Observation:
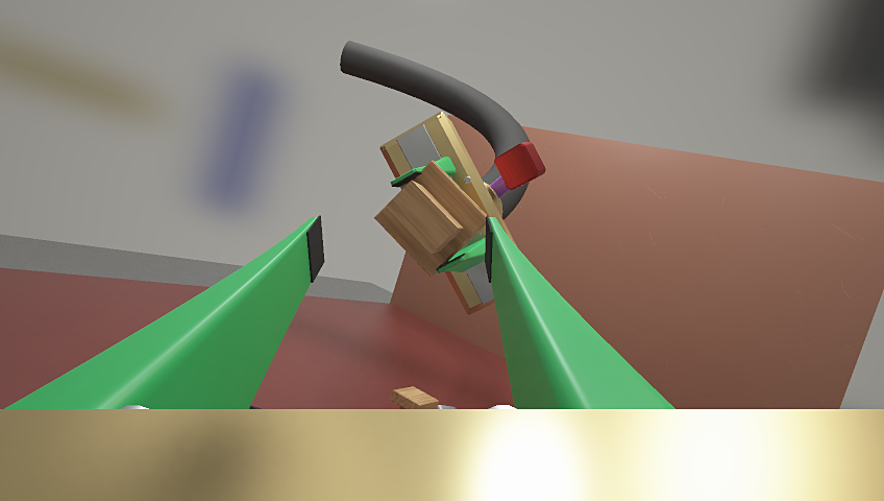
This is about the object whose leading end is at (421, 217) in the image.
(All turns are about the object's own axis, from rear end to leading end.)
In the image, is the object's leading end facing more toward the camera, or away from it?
toward
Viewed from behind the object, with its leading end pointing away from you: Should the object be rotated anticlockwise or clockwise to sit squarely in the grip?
anticlockwise
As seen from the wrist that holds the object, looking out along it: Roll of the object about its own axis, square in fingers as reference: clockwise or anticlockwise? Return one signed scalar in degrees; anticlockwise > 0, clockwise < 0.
-16
